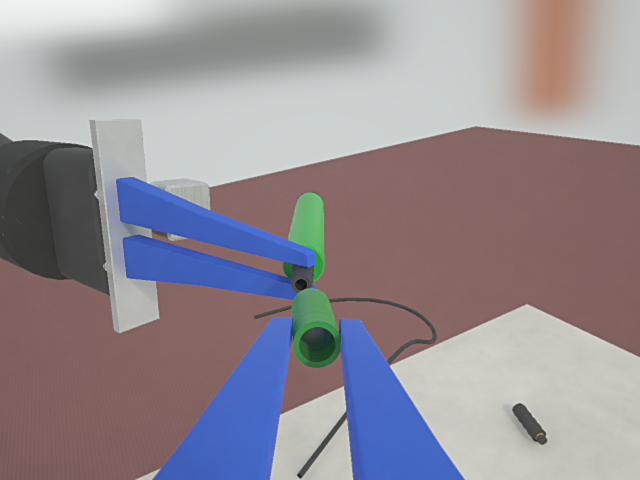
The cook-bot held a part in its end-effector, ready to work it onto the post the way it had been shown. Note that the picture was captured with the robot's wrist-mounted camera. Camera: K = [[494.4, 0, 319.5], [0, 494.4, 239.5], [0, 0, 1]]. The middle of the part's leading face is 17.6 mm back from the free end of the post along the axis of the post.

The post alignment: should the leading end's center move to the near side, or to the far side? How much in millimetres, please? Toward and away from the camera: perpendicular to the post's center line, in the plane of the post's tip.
0.5 mm to the far side

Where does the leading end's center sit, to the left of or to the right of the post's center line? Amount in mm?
3.5 mm right

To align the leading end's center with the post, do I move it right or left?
left

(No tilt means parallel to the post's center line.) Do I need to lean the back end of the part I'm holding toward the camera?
No.

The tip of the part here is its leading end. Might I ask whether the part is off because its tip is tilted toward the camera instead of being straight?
No

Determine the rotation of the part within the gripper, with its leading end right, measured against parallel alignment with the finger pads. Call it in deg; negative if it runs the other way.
-4

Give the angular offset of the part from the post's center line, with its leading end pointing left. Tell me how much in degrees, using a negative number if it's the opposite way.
3

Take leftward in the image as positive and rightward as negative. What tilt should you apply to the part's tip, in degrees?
-3°
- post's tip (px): [301, 284]
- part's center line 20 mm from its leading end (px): [314, 329]
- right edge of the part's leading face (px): [329, 308]
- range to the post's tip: 15.9 cm
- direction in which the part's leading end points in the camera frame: [-0.07, -0.14, 0.99]
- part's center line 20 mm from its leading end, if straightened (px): [308, 340]
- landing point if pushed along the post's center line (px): [312, 284]
